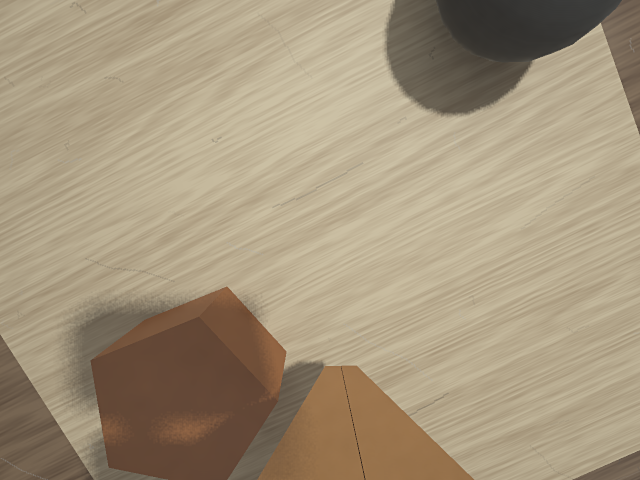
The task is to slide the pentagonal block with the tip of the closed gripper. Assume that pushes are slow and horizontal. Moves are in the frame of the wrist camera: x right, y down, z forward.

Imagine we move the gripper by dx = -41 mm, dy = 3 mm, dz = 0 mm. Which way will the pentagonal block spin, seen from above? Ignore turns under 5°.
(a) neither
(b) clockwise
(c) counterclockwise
a

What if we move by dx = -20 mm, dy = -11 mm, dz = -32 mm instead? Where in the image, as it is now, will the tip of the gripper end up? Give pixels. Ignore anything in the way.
(277, 386)

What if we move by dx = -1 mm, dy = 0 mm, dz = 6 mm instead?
(336, 375)

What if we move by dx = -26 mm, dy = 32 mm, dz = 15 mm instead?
(278, 443)

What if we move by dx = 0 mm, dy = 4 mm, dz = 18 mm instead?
(338, 375)

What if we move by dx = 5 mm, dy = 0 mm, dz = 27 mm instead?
(347, 358)

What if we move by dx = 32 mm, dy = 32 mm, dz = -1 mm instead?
(424, 467)
